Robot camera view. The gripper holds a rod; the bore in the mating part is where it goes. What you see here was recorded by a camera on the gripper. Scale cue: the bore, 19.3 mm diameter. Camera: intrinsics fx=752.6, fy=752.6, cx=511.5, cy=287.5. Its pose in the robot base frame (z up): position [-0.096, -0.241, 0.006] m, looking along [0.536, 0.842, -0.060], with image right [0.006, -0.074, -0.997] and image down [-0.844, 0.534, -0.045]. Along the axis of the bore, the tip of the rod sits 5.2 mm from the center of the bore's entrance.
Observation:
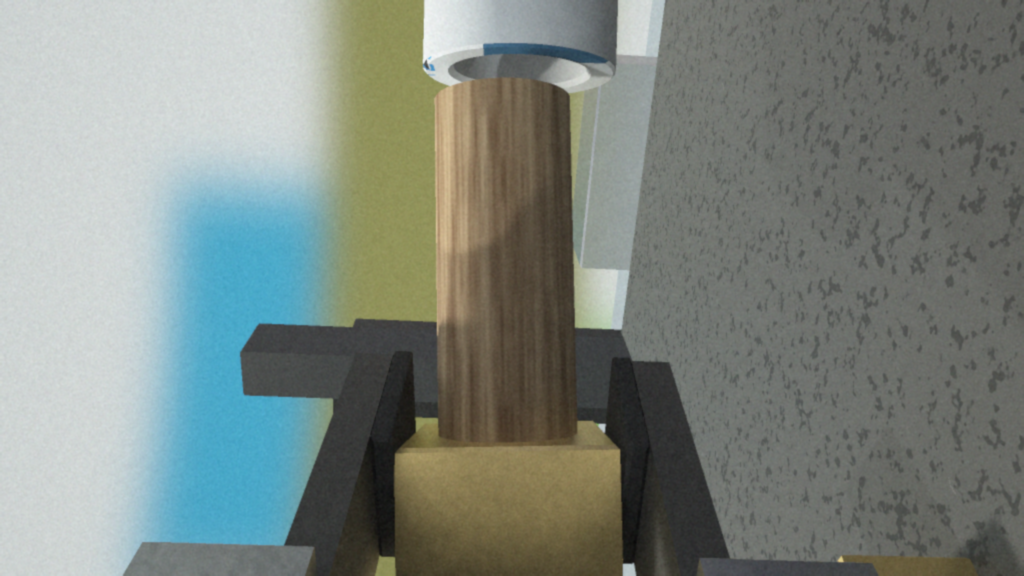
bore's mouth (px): (519, 74)
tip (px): (502, 100)
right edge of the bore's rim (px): (585, 76)
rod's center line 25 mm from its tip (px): (505, 281)
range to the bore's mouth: 11.4 cm
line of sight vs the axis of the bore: 76°
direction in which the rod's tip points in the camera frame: [-0.02, -1.00, 0.06]
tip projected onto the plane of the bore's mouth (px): (503, 62)
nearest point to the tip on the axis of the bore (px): (518, 110)
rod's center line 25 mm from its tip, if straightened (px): (497, 282)
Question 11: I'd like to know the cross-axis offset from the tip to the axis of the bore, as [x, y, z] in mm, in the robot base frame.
[3.4, 4.9, -2.6]
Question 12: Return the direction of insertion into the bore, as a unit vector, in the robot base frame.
[0.83, -0.56, 0.02]
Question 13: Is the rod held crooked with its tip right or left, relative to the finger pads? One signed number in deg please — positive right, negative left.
-3
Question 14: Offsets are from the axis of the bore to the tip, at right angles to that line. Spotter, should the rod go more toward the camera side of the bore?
No
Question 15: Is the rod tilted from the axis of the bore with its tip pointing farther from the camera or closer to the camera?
farther
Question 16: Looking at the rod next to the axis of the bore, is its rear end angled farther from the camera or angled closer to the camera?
closer
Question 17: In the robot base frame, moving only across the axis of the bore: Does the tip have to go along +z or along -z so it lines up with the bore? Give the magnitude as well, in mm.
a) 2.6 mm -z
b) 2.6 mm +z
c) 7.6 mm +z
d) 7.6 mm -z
a
